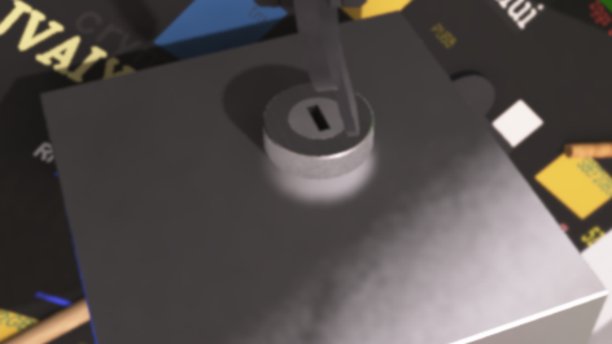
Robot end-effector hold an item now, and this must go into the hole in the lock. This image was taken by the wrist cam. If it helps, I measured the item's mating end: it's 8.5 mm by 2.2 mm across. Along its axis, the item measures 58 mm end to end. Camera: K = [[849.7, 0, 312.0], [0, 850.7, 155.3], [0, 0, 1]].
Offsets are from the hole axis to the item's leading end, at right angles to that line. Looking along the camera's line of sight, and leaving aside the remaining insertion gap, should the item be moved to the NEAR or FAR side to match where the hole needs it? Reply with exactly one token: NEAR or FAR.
FAR

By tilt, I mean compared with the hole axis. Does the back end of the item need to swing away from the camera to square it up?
Yes

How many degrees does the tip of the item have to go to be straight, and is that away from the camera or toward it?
18°, toward the camera

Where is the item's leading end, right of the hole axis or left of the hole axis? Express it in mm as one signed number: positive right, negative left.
7.8

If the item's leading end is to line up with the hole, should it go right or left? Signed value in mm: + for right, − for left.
-7.8

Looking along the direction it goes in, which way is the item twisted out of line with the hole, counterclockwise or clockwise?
It's twisted 21° clockwise out of line.

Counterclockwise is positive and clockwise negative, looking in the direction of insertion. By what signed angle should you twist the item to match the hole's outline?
+21°

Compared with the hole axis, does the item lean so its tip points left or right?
right

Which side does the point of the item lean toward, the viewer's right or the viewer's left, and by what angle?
The viewer's right, 9°
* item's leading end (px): (353, 130)
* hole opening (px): (318, 117)
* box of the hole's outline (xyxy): [306, 104, 331, 131]
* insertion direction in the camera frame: [0.01, 0.70, 0.72]
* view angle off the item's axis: 29°
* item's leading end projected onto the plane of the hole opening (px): (350, 201)
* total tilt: 20°
